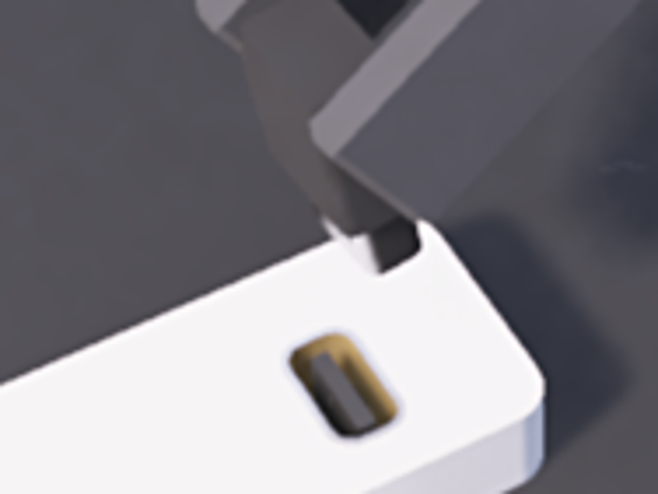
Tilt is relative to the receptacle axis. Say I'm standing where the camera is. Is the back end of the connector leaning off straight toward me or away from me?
Away
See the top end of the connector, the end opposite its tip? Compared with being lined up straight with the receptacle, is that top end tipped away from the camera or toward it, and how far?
Away from the camera, 2 degrees.
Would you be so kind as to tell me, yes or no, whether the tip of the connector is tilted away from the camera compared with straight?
No
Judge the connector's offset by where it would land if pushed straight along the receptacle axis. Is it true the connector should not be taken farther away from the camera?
Yes
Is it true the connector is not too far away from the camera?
No
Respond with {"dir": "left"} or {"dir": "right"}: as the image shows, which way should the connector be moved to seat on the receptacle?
{"dir": "left"}
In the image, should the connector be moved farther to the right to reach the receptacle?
No
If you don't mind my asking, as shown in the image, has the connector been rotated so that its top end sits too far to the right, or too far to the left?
Its top end sits 8° too far to the left.
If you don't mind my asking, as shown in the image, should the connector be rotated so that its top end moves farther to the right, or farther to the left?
Its top end should move 8° farther to the right.
